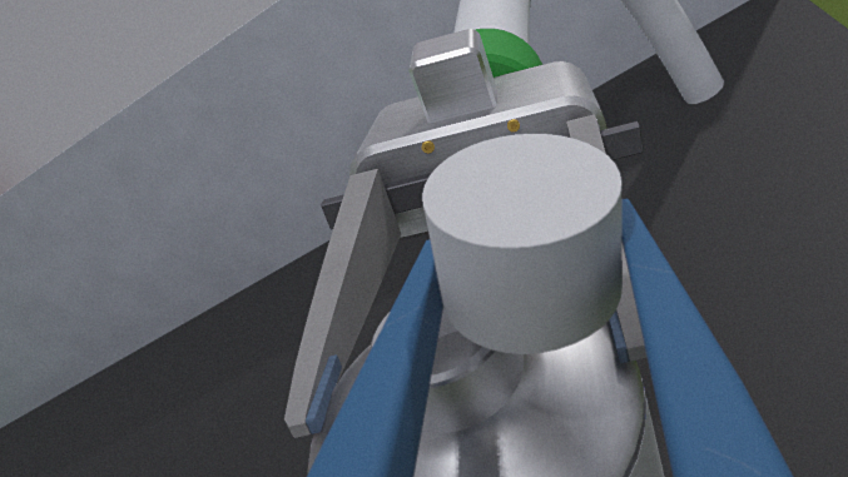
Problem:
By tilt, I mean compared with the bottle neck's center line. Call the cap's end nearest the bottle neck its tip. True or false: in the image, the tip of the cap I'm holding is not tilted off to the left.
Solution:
False
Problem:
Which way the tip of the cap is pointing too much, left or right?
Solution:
It points too much to the left.
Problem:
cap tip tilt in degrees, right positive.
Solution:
-9
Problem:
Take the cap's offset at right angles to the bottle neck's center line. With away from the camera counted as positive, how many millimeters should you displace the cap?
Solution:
9 mm
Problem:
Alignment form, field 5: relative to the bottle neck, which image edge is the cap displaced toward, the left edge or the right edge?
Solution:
Right edge
